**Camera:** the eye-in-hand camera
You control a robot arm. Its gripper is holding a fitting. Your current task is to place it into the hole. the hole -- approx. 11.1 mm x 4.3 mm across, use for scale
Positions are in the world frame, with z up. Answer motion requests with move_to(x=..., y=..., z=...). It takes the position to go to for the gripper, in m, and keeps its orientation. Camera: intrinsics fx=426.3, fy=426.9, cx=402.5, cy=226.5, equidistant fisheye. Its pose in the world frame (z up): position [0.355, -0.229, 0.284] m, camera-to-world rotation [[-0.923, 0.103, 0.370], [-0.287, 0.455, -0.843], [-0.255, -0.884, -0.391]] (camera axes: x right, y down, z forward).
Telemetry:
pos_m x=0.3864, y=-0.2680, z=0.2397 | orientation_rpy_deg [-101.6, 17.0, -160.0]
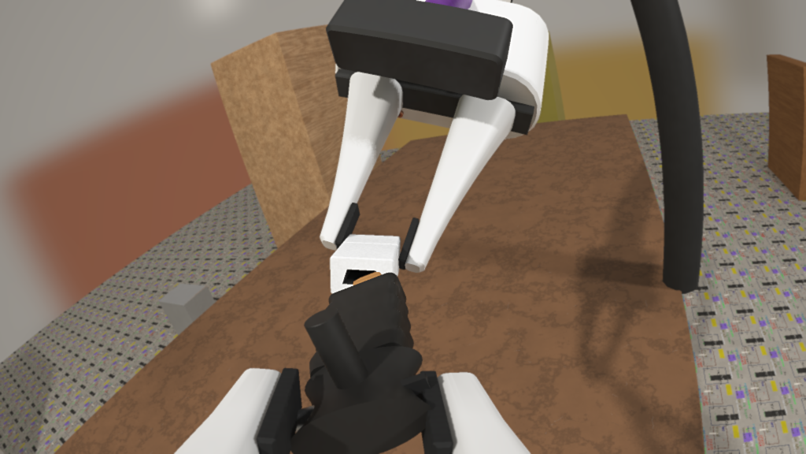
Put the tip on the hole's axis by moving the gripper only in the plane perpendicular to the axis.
move_to(x=0.3902, y=-0.2664, z=0.2379)

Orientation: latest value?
[-101.6, 17.0, -160.0]
